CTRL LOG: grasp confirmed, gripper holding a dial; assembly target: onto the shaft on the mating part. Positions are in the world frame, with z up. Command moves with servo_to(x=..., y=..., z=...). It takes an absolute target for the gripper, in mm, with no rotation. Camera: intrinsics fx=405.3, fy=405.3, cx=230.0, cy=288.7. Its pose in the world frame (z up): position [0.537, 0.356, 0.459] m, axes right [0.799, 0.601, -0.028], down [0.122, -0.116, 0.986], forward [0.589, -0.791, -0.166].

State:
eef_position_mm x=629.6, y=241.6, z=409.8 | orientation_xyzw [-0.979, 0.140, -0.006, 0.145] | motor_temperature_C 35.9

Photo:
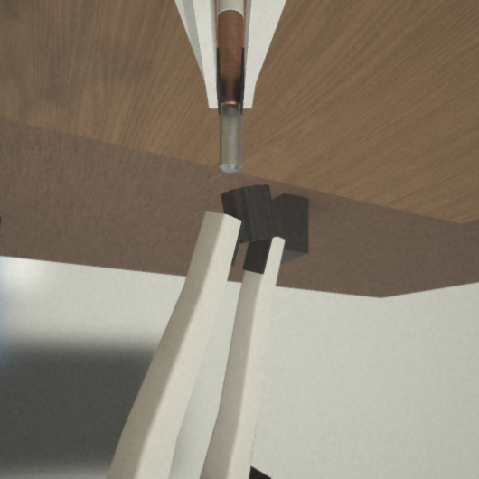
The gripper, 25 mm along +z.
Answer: servo_to(x=629.6, y=241.6, z=434.8)
